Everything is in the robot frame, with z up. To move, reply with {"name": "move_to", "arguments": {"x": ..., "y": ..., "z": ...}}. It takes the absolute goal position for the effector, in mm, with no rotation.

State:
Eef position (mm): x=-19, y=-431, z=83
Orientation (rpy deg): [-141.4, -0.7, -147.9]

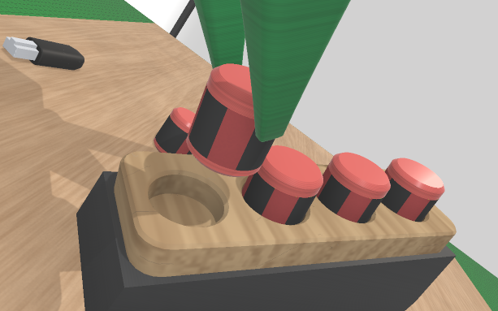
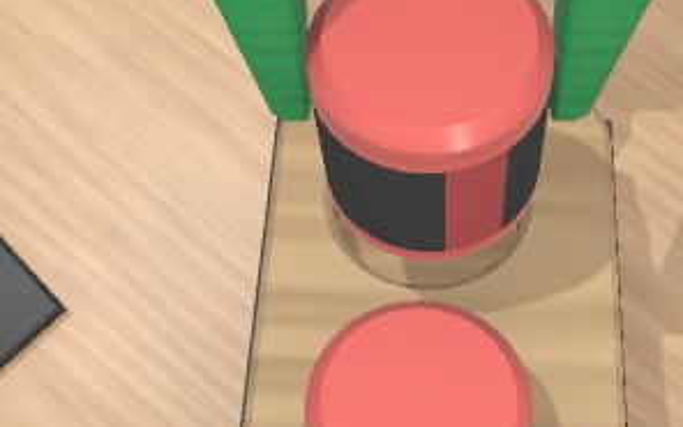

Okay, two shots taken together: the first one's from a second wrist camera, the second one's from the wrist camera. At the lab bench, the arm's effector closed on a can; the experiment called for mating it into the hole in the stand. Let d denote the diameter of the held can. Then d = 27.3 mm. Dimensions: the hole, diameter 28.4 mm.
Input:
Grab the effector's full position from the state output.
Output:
x=-19, y=-431, z=83
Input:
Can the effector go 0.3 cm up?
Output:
{"name": "move_to", "arguments": {"x": -19, "y": -431, "z": 86}}
